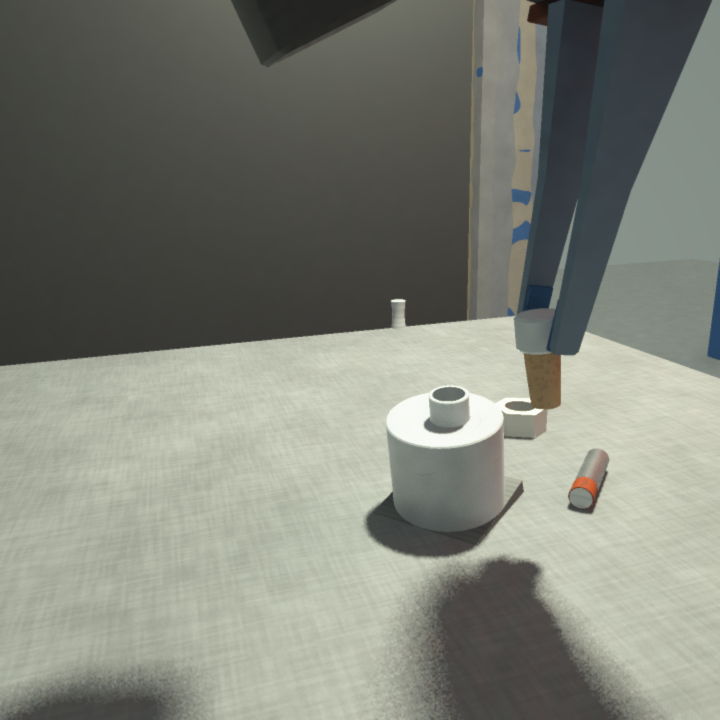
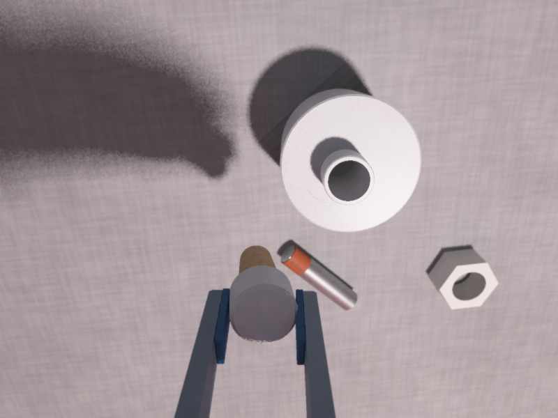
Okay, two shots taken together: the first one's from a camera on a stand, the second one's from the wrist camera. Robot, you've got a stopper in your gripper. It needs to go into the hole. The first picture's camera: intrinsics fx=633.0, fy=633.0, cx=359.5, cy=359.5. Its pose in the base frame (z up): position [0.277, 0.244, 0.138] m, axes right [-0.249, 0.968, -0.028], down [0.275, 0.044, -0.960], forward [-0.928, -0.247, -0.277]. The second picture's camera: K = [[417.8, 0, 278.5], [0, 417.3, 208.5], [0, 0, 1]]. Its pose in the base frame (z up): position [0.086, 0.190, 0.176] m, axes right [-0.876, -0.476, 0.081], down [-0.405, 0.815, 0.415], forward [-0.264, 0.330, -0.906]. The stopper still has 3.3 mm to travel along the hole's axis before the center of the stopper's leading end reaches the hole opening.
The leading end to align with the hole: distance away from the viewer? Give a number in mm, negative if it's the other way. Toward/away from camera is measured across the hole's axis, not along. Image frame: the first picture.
16.2
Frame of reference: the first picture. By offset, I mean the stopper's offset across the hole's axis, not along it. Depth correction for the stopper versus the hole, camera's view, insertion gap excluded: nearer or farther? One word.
farther
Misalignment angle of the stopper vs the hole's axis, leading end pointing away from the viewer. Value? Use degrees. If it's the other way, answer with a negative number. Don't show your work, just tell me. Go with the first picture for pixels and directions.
-6.7
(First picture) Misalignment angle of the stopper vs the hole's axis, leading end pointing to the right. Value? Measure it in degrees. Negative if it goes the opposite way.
3.7
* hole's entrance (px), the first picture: [448, 394]
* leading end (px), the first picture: [545, 404]
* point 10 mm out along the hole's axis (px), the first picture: [447, 371]
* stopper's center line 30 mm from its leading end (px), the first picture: [539, 325]
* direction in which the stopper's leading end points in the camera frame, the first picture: [0.15, 0.95, 0.27]
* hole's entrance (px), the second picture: [349, 181]
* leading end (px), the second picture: [255, 260]
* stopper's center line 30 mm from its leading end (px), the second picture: [263, 307]
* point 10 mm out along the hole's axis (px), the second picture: [353, 189]
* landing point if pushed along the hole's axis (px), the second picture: [256, 255]
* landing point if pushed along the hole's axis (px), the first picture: [545, 412]
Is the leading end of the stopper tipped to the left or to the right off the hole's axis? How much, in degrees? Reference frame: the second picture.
left, 7.6°
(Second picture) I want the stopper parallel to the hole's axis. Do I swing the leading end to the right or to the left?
right
